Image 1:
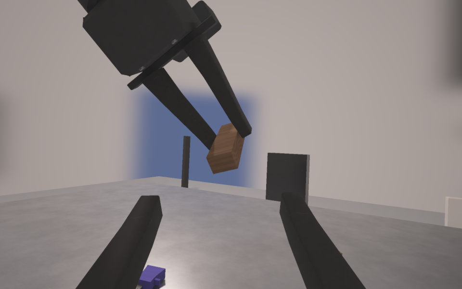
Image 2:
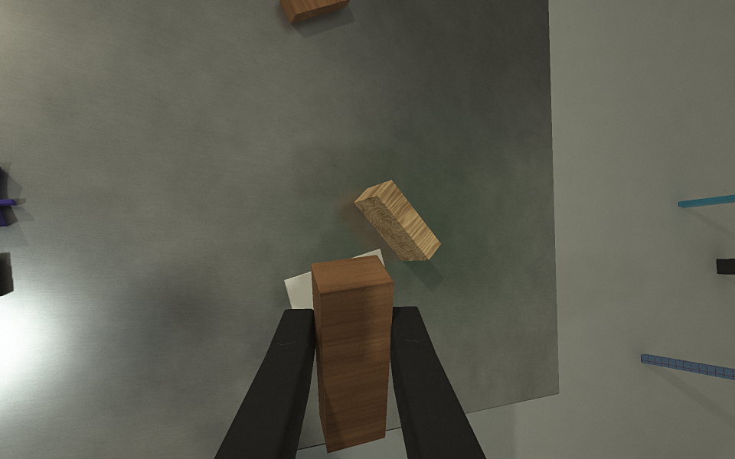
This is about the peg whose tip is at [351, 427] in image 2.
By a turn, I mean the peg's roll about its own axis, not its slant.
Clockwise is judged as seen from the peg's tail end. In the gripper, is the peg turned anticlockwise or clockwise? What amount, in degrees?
15° anticlockwise

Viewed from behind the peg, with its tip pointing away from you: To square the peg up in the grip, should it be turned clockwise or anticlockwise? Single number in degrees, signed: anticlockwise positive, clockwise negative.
-15

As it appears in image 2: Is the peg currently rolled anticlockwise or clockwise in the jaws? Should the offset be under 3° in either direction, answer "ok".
anticlockwise
